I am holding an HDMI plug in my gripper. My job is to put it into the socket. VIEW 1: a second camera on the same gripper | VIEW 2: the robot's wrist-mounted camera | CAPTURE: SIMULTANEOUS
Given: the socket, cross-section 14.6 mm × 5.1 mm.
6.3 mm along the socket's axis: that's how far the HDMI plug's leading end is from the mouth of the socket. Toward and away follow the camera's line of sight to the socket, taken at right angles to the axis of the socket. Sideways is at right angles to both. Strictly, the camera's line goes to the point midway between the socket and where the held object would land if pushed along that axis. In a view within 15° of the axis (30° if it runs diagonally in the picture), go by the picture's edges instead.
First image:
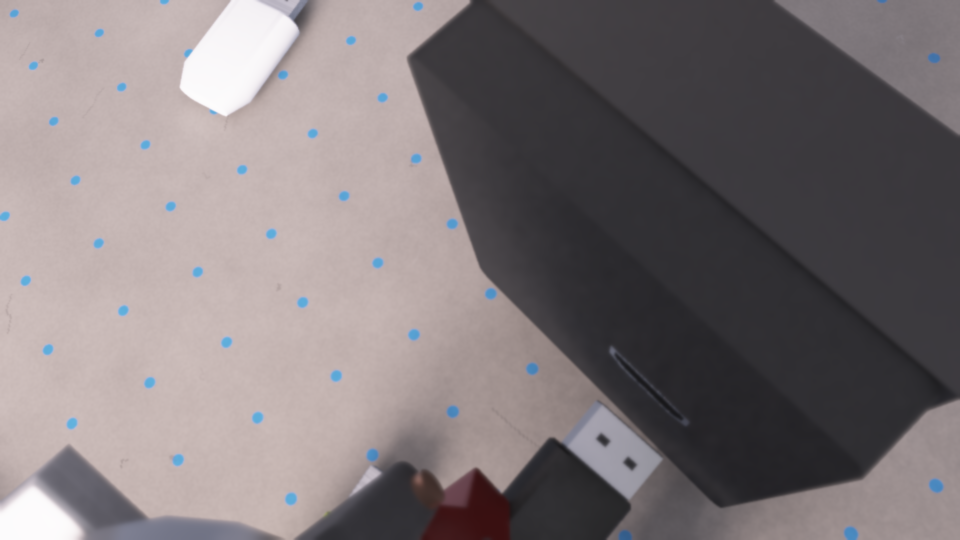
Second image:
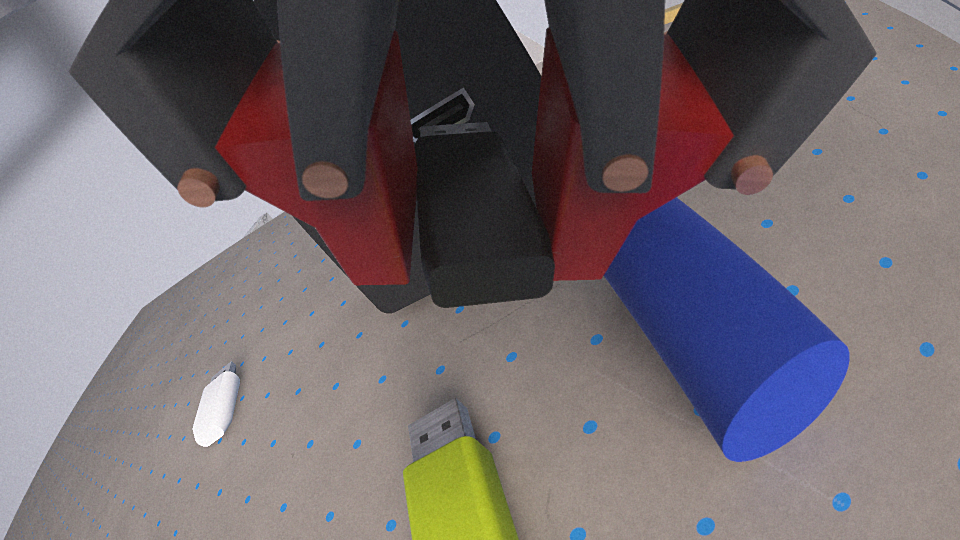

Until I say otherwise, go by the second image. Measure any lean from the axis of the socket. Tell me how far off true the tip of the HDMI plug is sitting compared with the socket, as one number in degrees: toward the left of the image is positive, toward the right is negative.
7°

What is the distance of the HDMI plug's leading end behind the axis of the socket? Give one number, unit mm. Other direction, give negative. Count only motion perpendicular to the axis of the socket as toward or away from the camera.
1

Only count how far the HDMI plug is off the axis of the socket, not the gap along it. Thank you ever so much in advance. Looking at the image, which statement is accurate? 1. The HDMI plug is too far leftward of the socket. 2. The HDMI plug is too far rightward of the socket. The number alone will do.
2

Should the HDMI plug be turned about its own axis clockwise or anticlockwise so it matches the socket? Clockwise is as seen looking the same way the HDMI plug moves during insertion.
anticlockwise

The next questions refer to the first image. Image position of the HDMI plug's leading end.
(628, 426)

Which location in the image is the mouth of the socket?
(647, 387)

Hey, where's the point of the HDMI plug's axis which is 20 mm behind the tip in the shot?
(547, 524)

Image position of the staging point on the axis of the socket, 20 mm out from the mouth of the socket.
(557, 475)

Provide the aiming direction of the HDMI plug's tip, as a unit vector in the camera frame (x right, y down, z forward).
[0.65, -0.75, 0.08]

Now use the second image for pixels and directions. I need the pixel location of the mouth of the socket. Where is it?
(440, 119)

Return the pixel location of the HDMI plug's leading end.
(454, 133)

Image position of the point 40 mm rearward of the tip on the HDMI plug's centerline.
(481, 238)

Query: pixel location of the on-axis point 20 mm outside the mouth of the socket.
(433, 152)

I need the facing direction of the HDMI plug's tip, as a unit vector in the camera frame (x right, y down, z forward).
[-0.14, -0.61, 0.78]

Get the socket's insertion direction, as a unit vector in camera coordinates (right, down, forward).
[-0.02, -0.59, 0.81]

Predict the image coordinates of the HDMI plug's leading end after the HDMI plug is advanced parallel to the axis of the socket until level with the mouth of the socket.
(455, 124)

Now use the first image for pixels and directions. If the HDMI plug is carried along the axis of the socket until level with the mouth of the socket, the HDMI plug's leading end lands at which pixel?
(656, 399)

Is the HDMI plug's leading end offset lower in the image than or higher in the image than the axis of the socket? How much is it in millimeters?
lower, 2 mm

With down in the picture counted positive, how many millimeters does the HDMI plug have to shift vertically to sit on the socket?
-2 mm

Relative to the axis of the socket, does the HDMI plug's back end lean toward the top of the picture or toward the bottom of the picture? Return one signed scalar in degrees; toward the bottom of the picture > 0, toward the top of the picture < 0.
6

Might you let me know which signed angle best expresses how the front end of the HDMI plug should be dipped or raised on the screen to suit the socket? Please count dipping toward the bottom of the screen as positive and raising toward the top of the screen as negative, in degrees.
+6°
